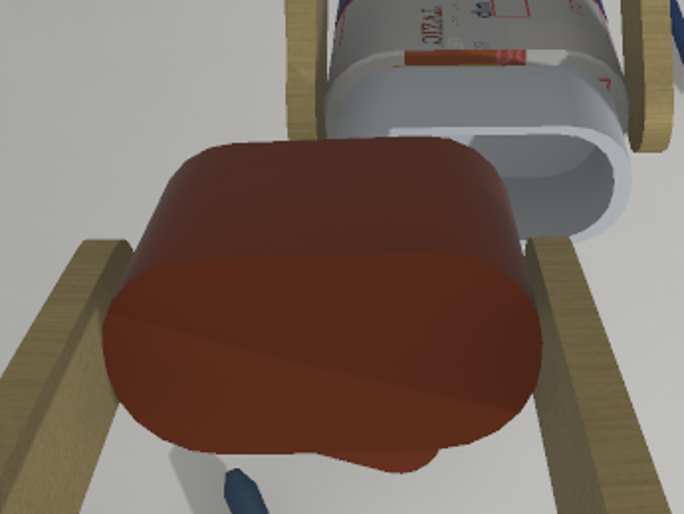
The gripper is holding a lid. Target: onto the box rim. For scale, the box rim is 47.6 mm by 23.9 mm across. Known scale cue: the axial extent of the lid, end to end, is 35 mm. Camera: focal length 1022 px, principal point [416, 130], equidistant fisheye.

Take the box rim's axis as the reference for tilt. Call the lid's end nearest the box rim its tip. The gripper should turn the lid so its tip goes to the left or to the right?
So the tip goes to the right.
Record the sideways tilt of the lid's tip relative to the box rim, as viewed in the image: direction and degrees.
Left, 1.6°
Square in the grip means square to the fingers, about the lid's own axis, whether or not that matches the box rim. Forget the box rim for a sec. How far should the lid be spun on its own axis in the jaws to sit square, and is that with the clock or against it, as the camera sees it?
1.9 degrees with the clock
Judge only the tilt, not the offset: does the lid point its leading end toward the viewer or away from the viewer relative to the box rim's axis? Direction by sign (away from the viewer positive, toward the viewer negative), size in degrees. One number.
14.1
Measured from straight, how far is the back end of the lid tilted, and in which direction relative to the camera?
14.1°, toward the camera
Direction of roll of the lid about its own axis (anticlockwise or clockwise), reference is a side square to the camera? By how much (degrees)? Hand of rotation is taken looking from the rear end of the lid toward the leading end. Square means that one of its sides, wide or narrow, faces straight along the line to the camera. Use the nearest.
9.6° anticlockwise
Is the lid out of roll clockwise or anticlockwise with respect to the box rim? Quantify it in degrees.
0.8° anticlockwise
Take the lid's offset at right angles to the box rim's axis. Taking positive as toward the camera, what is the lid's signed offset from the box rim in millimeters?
+4.1 mm
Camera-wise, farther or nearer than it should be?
Nearer
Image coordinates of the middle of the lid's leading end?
[334, 226]
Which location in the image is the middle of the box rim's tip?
[482, 189]
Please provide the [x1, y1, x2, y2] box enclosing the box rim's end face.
[330, 126, 631, 247]
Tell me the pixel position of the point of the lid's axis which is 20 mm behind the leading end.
[326, 295]
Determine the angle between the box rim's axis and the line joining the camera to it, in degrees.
38.3
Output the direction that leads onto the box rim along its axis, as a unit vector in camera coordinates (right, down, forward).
[0.01, -0.57, 0.82]
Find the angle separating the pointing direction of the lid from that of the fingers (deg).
0.0
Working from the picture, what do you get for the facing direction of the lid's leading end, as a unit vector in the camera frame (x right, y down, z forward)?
[-0.02, -0.36, 0.93]
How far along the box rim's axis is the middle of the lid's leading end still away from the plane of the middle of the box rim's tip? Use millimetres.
14.4 mm
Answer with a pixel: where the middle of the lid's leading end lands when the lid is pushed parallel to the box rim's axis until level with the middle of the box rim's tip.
[340, 165]
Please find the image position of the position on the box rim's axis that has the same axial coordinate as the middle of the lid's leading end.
[486, 250]
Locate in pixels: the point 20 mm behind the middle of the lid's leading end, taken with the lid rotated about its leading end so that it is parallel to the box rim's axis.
[323, 326]
